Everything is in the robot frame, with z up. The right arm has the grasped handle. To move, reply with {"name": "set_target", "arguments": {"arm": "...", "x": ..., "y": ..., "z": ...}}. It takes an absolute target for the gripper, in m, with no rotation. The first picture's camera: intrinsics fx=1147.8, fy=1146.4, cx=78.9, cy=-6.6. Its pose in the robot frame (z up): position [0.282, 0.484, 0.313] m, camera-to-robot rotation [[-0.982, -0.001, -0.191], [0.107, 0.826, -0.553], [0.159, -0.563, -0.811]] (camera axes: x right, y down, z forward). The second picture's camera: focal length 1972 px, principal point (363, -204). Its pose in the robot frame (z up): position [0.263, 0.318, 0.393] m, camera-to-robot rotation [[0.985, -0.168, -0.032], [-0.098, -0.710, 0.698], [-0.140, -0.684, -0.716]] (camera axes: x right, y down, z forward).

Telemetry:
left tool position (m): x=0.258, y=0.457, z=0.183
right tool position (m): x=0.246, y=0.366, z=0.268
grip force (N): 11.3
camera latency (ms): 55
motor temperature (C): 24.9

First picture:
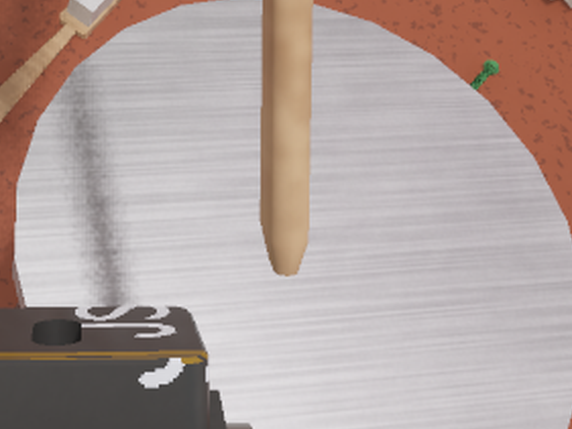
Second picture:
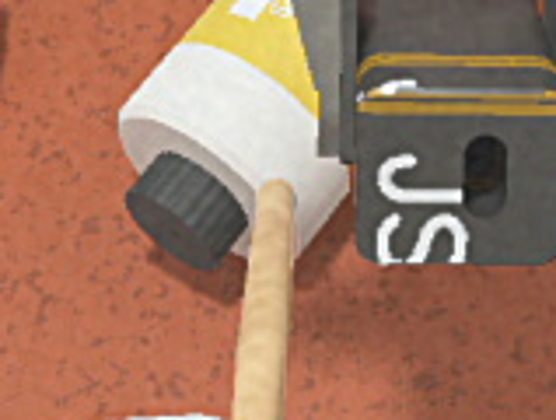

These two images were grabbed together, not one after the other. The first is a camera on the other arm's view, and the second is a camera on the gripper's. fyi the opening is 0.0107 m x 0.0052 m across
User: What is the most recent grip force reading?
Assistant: 11.3 N
